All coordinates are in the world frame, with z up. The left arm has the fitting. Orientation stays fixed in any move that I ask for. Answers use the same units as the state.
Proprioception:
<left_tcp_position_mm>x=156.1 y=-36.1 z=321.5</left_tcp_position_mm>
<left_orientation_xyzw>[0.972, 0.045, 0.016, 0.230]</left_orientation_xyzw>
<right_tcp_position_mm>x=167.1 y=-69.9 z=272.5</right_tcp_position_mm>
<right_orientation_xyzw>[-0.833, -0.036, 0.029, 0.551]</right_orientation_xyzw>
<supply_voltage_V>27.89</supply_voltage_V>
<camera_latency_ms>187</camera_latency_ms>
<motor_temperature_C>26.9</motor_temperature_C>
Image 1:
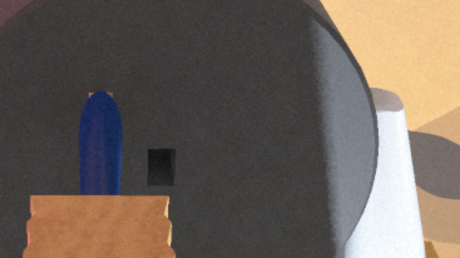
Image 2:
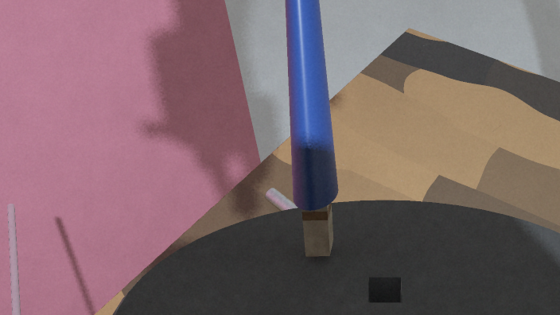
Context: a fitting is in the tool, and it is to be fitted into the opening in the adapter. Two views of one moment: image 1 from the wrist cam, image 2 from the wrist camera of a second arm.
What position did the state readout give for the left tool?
x=156.1 y=-36.1 z=321.5
